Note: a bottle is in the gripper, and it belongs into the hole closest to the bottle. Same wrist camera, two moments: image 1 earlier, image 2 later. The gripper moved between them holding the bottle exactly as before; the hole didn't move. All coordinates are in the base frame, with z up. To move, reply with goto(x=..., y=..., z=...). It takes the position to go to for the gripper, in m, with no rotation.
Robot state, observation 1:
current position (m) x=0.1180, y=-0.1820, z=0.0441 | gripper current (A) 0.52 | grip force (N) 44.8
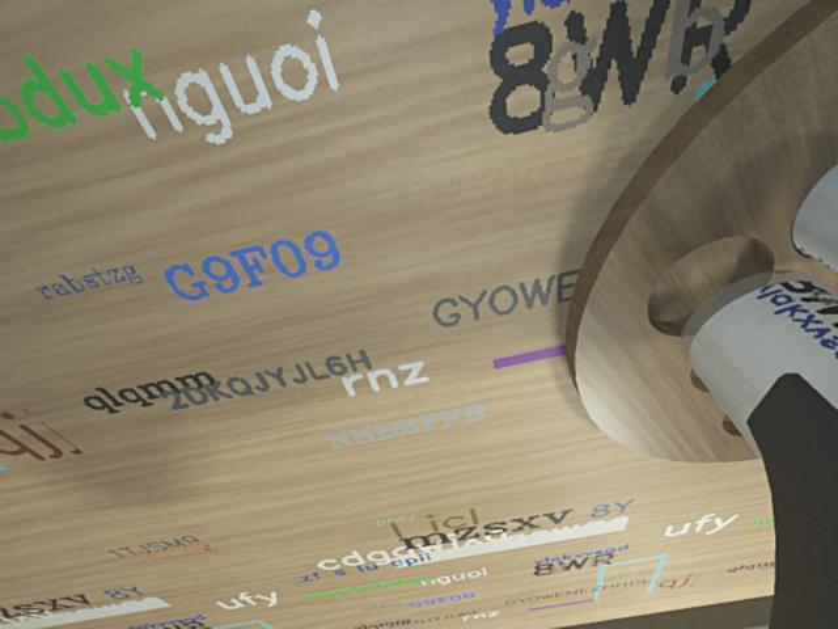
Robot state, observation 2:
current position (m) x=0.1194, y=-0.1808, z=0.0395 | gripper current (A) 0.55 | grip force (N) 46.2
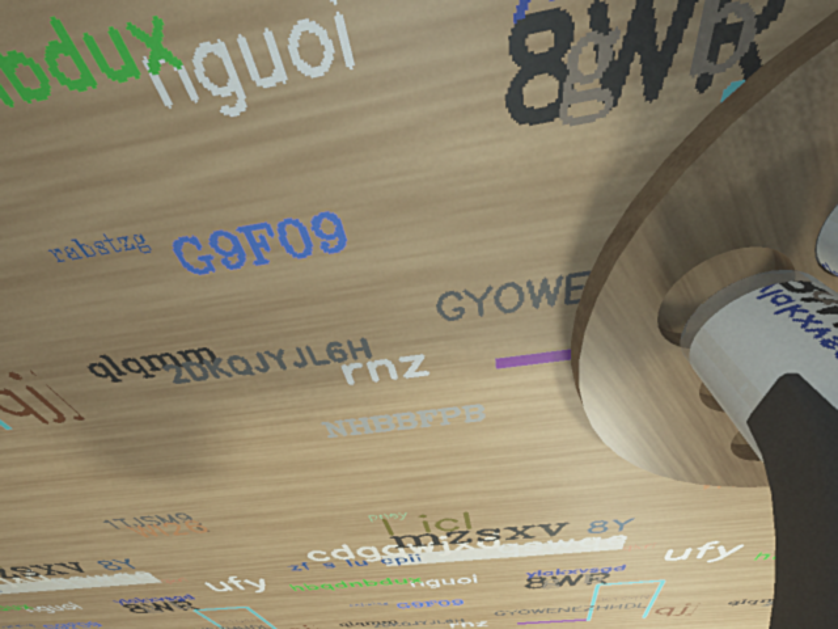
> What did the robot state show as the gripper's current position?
x=0.1194, y=-0.1808, z=0.0395
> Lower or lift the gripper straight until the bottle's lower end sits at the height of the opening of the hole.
goto(x=0.1194, y=-0.1808, z=0.0332)
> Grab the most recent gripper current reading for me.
0.55 A
